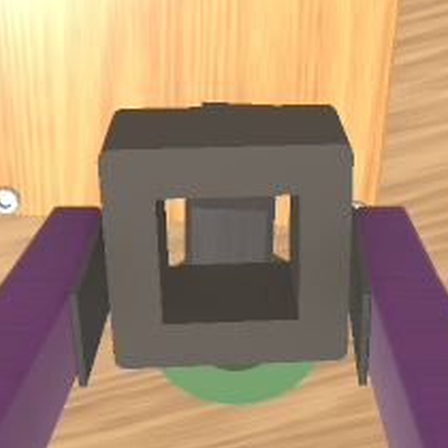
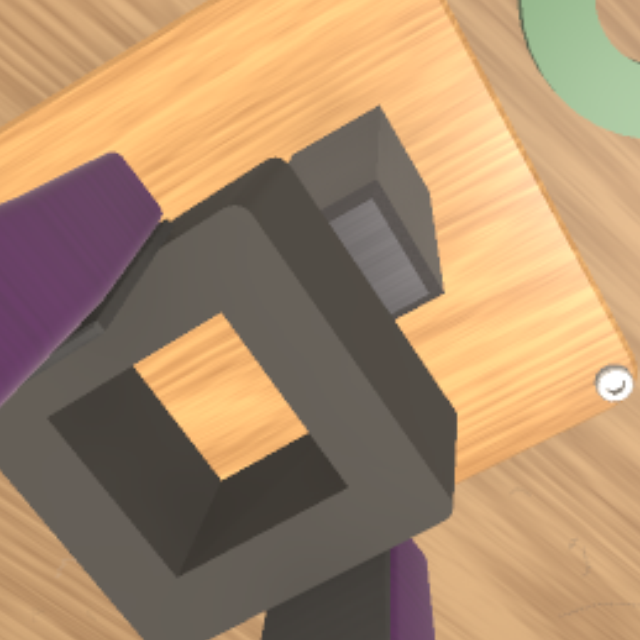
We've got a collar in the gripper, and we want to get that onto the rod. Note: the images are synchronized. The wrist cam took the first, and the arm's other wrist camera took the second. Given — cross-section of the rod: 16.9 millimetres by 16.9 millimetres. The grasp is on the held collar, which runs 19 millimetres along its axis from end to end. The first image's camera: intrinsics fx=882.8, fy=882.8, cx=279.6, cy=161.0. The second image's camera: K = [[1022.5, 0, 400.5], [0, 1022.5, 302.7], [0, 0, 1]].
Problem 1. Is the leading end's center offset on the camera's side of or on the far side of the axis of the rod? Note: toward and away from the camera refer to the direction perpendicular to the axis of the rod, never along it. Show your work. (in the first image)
The first image: leading end at (227, 208), rod at (228, 242)
The second image: leading end at (241, 369), rod at (351, 273)
Let g be the gap along the axis, d the offset away from the first image's camera, and s the offset to the right in the first image
s ≈ -0.6 mm
In the first image it looks -5.6 mm out along the axis: 0.51 g + 0.86 d = -5.6
In the second image it looks 12.0 mm out along the axis: 0.34 g - 0.52 d - 0.78 s = 12.0
Solving: g = 12.6 mm, d = -14.0 mm
Final answer: Camera's side
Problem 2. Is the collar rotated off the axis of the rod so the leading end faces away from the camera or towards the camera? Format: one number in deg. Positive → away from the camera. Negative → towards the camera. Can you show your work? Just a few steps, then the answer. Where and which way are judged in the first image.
Leading end at (227, 208)
10 mm back along its center line: (228, 234)
If it were straight, that would be at (225, 238)
The difference has a component of 3.9 px towards the camera
At about 5.45 px/mm, that's 3.9 / 5.45 = 0.7 mm
Its back end leans asin(0.7 / 10) = 4° that way, so its leading end points away from the camera
Final answer: +4
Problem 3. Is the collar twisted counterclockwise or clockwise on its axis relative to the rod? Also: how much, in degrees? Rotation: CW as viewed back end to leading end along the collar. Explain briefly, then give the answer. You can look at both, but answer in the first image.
Across its leading end, its midline runs from (119, 211) to (335, 205)
Matched to the rod, that would run from (119, 206) to (334, 210)
So it's rolled about 3° counterclockwise
Final answer: 3° counterclockwise
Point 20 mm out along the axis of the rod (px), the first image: (224, 302)
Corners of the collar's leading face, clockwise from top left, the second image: (18, 318), (280, 150), (463, 421), (208, 556)
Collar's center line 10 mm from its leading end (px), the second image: (220, 409)
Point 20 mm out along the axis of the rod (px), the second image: (345, 338)
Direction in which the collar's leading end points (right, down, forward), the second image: [0.07, -0.35, 0.93]
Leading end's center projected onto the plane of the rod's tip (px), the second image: (254, 327)
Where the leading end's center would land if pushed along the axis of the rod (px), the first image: (230, 175)
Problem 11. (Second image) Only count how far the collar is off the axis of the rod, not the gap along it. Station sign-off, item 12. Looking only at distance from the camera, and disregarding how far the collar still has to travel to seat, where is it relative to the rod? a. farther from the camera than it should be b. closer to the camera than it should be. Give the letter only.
a
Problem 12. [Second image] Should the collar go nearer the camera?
Yes
